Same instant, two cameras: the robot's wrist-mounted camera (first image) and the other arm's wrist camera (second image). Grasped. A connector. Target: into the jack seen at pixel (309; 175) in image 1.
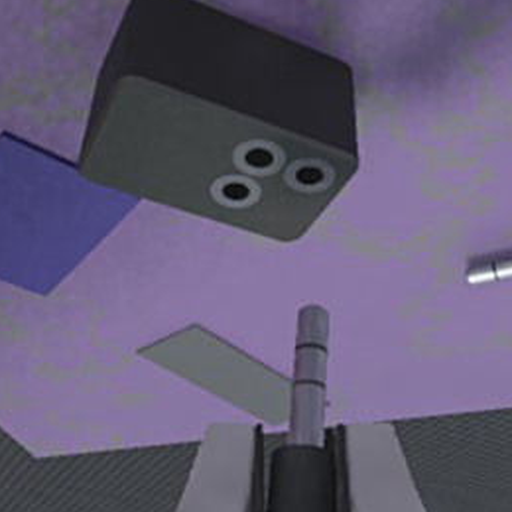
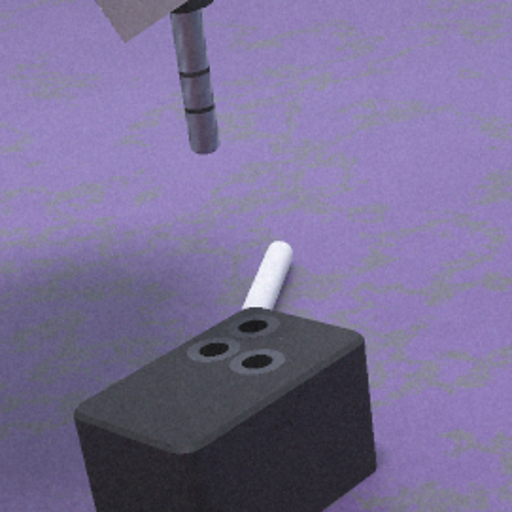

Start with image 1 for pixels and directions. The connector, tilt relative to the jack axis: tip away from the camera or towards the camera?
Towards
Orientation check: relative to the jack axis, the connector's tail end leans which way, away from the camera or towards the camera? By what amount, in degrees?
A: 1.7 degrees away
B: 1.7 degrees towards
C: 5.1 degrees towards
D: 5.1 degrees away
A
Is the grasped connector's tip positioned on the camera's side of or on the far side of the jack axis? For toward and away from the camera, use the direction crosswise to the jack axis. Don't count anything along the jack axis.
Camera's side
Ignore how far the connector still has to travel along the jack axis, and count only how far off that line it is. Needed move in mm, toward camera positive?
-4.8 mm
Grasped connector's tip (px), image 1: [313, 310]
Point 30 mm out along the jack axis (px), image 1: [311, 280]
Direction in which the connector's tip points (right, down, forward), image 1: [0.07, -0.78, 0.63]
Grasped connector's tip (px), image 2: [205, 150]
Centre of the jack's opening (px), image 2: [253, 326]
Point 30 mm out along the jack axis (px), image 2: [234, 198]
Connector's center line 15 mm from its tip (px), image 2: [195, 79]
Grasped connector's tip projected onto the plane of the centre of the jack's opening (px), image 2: [233, 326]
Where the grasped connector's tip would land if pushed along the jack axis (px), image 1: [311, 161]
